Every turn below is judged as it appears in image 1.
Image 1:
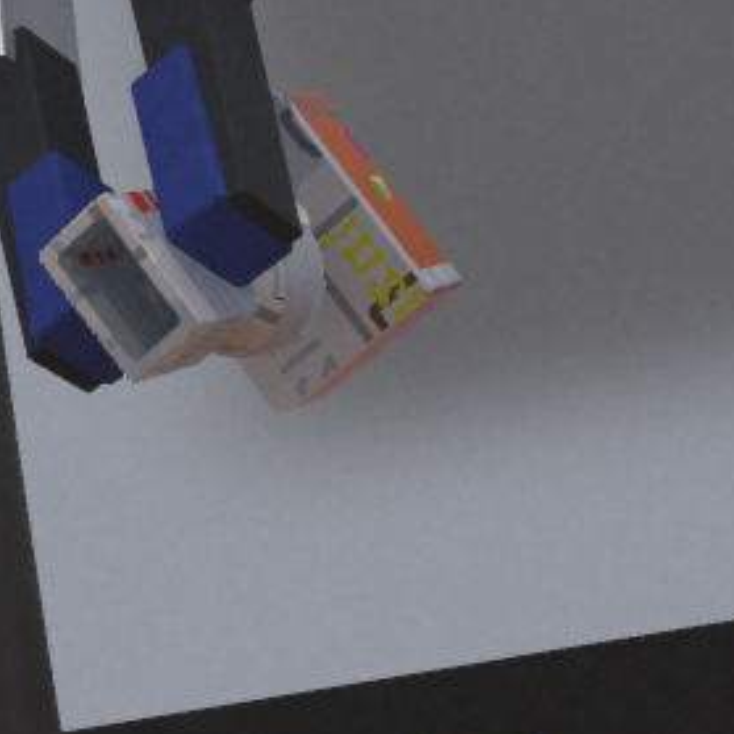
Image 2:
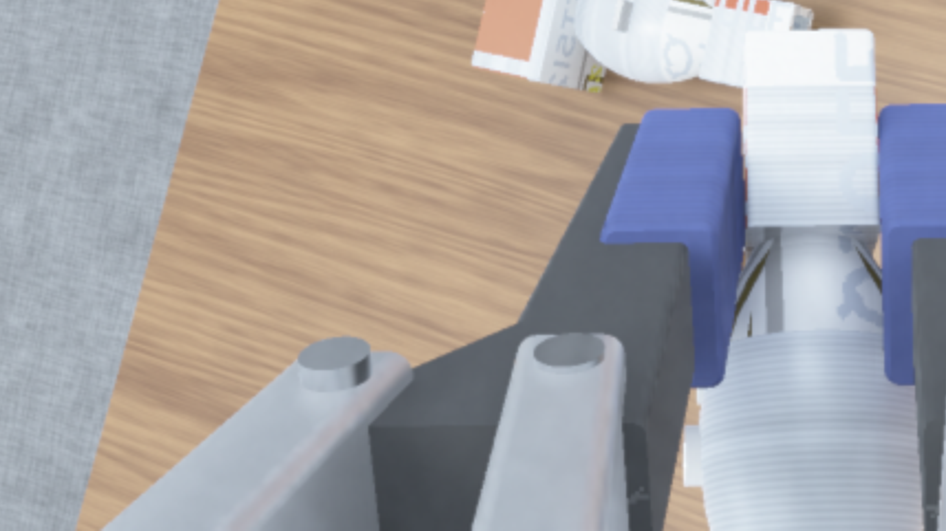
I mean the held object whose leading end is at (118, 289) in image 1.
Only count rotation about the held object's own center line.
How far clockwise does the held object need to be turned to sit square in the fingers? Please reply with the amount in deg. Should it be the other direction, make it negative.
+5
